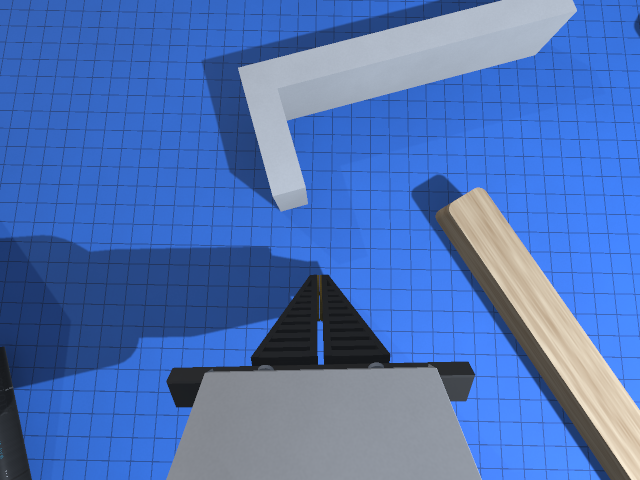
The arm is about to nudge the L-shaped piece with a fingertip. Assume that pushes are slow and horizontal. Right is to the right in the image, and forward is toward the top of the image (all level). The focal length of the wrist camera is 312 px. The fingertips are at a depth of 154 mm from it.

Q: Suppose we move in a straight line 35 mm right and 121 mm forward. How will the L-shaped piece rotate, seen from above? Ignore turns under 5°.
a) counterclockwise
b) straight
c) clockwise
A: b

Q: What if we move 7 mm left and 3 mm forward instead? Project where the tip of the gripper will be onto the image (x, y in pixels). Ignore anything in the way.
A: (306, 273)
